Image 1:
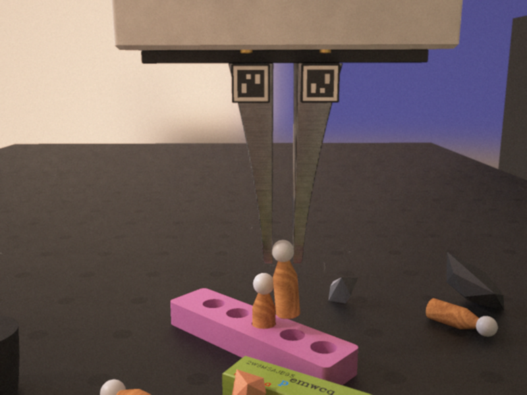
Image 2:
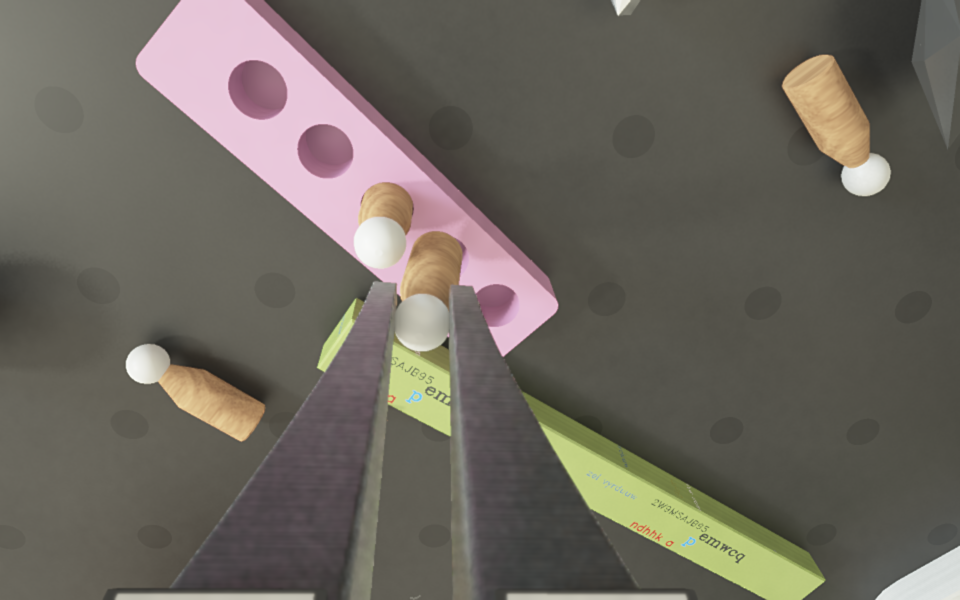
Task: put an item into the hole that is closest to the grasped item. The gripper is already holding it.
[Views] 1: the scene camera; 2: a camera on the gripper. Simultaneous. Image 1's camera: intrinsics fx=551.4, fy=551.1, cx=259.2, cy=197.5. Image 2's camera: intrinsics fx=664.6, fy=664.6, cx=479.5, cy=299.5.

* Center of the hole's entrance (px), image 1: [292, 334]
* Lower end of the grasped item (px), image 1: [288, 314]
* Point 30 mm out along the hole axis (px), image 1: [293, 279]
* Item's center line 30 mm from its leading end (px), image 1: [283, 259]
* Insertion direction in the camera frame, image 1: [0.00, 0.98, 0.22]
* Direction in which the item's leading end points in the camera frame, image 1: [0.09, 0.97, 0.22]
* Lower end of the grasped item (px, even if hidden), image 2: [437, 254]
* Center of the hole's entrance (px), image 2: [443, 258]
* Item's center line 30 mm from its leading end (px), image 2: [424, 312]
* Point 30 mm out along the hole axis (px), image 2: [445, 314]
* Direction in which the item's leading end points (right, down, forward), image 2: [0.03, -0.45, 0.89]
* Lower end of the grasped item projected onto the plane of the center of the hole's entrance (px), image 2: [436, 240]
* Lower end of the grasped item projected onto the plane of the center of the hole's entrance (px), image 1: [288, 330]

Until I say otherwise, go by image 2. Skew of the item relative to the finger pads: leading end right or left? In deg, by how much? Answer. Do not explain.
Right, 5 degrees

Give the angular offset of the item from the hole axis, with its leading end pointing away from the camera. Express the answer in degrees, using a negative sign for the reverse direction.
+1

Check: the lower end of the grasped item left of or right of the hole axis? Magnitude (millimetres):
Left, 2 mm

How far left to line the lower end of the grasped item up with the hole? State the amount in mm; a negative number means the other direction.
-2

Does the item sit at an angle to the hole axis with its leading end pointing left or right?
Right

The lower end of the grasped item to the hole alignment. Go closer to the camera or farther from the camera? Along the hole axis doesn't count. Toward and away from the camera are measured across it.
Farther
